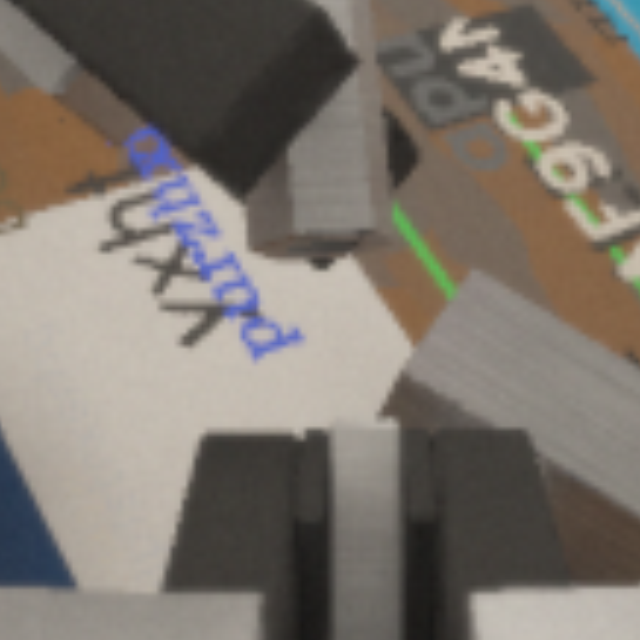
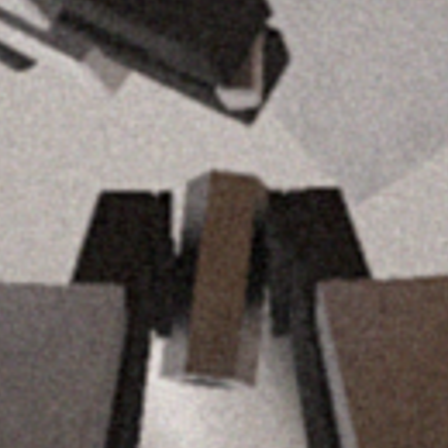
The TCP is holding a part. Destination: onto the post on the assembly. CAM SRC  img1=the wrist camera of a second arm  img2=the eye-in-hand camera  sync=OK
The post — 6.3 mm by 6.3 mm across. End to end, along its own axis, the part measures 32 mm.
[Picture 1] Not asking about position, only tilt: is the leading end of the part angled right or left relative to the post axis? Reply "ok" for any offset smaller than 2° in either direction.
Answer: Right

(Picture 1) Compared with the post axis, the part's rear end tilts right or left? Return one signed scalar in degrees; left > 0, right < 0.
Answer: 5

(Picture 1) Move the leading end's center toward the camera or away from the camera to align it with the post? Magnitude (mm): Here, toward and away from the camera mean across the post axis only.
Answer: 0.3 mm toward

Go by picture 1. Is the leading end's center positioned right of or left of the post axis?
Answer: Left

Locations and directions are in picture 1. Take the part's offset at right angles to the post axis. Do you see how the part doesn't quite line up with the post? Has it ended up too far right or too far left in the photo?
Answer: It's ended up too far left.

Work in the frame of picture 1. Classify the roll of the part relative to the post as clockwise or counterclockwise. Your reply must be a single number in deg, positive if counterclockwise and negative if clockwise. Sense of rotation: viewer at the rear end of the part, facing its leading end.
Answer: 12

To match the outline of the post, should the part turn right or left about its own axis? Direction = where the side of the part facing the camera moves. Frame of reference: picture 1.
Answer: Left

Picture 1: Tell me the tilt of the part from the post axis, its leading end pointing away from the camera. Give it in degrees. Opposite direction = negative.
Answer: 2
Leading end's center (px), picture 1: (323, 248)
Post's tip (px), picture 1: (365, 420)
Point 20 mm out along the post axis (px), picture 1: (363, 206)
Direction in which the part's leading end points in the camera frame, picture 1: [0.10, 0.96, -0.26]
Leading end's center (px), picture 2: (231, 185)
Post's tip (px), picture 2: (239, 102)
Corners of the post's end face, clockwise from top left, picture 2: (220, 97), (250, 95), (257, 107), (228, 109)
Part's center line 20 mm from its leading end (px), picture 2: (216, 306)
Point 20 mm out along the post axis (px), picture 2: (234, 215)
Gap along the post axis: 16.1 mm
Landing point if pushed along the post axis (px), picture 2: (235, 93)
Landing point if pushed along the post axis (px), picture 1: (323, 421)
